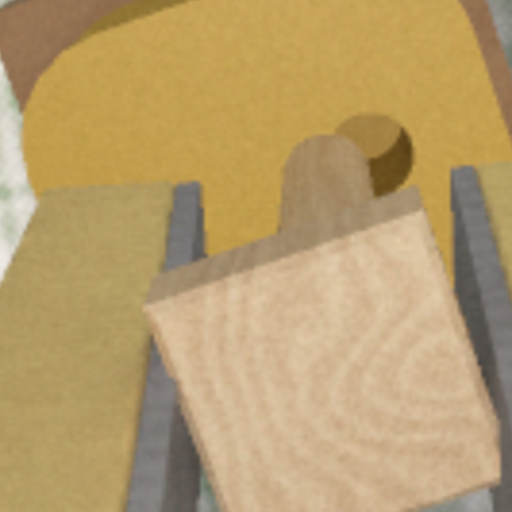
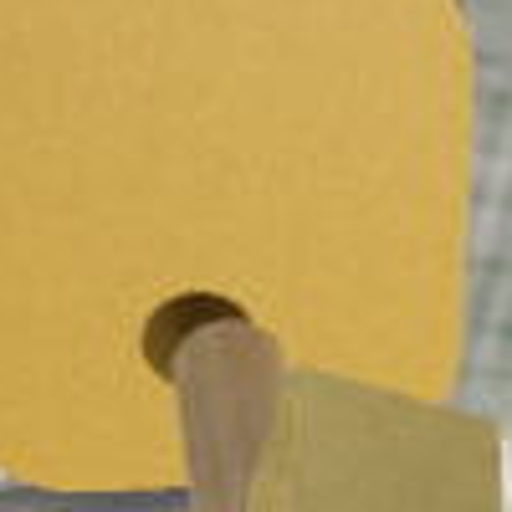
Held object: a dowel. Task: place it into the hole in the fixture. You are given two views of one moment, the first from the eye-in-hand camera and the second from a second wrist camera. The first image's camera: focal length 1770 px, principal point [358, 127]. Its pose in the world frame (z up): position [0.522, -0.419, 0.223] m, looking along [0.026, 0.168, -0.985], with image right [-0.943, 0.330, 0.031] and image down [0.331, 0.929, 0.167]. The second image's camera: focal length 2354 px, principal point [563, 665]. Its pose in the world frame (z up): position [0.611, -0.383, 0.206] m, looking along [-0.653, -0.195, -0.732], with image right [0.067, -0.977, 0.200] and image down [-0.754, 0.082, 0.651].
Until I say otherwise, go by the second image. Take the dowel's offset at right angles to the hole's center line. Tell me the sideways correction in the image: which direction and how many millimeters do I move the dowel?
Left, 2 mm
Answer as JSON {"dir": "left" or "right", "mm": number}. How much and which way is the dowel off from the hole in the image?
{"dir": "right", "mm": 2}
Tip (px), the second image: [229, 368]
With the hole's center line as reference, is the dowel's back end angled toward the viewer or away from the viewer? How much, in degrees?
0°
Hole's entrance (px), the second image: [198, 340]
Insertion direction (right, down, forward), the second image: [-0.20, -0.65, 0.73]
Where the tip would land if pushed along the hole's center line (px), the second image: [216, 291]
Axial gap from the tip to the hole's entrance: 9 mm
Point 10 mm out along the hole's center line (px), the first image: [375, 179]
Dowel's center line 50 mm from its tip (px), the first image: [331, 365]
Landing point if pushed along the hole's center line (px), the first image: [325, 156]
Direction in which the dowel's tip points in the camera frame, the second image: [-0.20, -0.64, 0.74]
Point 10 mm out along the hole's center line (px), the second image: [212, 429]
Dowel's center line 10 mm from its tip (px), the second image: [246, 463]
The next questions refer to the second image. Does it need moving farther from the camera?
Yes.
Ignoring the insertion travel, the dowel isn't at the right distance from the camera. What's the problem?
It's too close to the camera.
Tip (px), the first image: [326, 176]
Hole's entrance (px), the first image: [370, 155]
